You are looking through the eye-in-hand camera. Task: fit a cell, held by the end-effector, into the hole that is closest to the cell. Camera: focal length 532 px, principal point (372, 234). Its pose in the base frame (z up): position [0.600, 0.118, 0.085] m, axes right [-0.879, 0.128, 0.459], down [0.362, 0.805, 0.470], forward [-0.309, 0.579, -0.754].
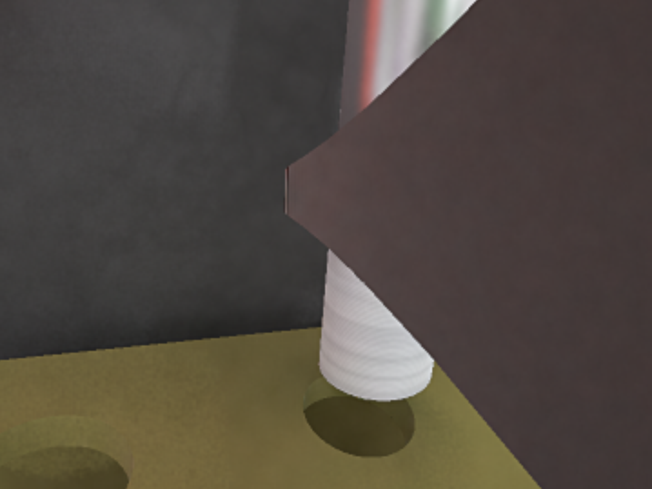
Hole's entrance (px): (359, 410)
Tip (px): (375, 367)
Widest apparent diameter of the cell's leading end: 112 px
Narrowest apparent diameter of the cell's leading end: 62 px
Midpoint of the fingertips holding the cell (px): (368, 194)
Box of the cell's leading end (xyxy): [318, 338, 430, 402]
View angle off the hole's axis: 48.3°
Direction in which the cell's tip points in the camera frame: [-0.10, 0.94, 0.32]
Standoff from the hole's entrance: 7.5 mm
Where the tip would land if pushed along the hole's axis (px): (364, 402)
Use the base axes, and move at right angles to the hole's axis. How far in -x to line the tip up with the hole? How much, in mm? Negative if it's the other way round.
-1.5
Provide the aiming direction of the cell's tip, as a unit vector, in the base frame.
[0.33, 0.93, 0.15]
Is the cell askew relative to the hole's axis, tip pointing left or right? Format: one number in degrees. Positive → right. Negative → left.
8.9
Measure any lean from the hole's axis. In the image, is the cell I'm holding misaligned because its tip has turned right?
Yes
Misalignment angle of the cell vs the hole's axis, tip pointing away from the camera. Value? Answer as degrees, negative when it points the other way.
-4.2
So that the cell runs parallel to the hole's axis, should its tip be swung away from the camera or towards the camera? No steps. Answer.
Away
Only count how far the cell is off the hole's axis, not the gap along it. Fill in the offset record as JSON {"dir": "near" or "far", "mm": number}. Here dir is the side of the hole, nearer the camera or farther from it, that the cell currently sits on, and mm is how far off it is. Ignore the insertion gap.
{"dir": "far", "mm": 2.2}
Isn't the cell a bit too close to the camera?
No
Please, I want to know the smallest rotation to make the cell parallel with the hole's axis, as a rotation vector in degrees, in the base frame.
[-8, 4, -4]
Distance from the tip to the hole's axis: 2.3 mm
